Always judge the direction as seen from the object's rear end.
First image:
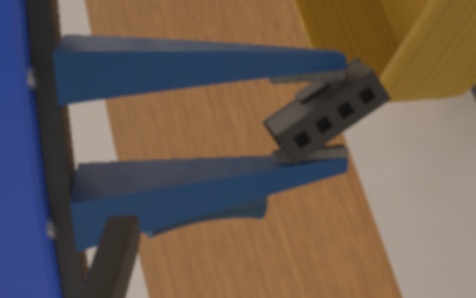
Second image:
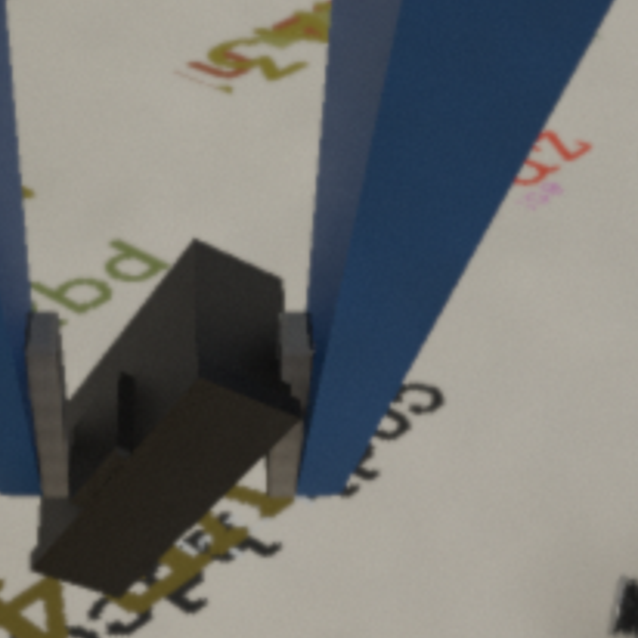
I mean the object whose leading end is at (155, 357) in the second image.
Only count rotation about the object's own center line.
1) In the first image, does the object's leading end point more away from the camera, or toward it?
toward
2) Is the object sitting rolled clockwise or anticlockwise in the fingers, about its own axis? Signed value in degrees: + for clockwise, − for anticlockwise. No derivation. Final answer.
30
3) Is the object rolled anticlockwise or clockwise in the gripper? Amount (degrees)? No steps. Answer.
clockwise, 30°
